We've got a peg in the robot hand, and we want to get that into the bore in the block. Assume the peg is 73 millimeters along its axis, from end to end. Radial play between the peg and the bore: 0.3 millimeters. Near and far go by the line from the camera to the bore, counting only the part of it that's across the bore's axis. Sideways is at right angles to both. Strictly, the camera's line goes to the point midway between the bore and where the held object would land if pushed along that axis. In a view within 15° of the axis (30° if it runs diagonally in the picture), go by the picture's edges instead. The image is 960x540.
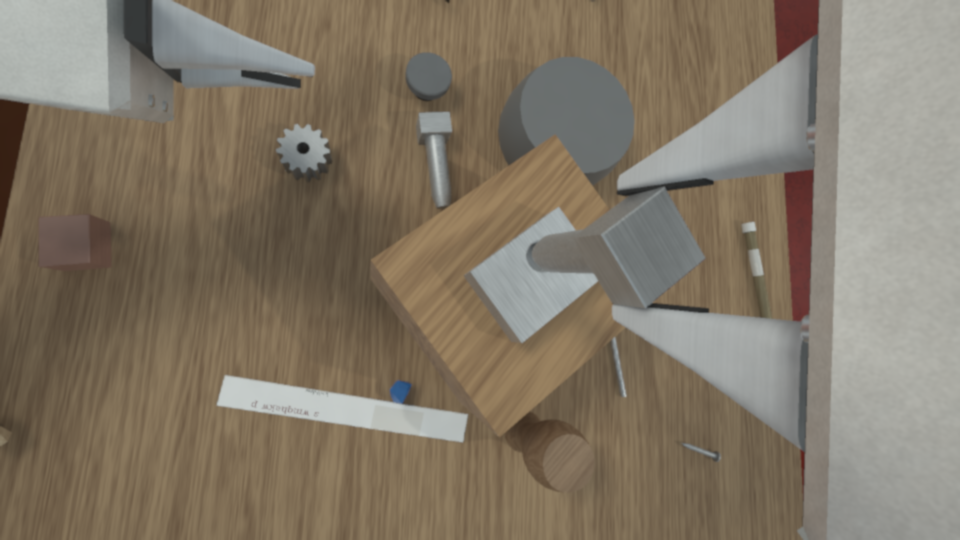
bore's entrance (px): [542, 256]

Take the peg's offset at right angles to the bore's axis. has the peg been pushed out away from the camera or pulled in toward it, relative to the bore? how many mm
pulled in toward the camera, 17.5 mm

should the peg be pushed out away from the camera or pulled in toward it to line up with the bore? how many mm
pushed out away from the camera, 17.5 mm
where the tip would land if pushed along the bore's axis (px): [512, 266]
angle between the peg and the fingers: 19 degrees
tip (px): [543, 254]
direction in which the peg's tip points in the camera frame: [-0.25, 0.01, 0.97]

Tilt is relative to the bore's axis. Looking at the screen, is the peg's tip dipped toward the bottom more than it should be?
No

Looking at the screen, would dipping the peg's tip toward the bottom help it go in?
Yes
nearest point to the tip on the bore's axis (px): [578, 241]
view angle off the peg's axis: 25 degrees
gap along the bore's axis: 43.0 mm
